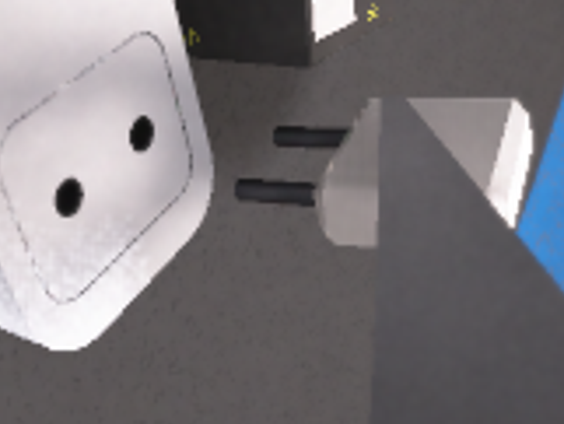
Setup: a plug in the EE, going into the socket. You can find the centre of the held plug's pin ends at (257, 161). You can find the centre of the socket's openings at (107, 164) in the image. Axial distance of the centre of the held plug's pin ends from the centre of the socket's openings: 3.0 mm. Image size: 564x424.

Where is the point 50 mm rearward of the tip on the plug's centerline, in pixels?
(509, 172)
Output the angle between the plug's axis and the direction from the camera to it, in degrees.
63.7 deg
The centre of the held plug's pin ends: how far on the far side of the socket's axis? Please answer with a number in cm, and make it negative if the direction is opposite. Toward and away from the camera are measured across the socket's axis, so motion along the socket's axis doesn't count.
4.12
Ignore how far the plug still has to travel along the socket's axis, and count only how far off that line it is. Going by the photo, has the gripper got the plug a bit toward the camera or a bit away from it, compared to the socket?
A bit away from the camera, 41.2 mm.
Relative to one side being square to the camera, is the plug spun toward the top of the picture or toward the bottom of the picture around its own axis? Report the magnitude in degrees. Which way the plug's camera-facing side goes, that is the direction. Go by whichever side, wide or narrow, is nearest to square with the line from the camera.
down, 35.7 deg
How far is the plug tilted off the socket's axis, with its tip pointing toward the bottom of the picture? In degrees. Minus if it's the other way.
4.9
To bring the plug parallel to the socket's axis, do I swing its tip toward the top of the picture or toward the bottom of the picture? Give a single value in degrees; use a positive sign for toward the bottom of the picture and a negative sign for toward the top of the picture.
-4.9
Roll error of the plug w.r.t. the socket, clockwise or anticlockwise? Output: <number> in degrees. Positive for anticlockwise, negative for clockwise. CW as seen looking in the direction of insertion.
0.0
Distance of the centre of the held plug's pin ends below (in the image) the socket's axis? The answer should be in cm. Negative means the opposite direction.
-0.55
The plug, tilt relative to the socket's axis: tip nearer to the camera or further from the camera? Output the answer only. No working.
nearer
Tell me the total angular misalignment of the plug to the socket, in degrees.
6.4 deg
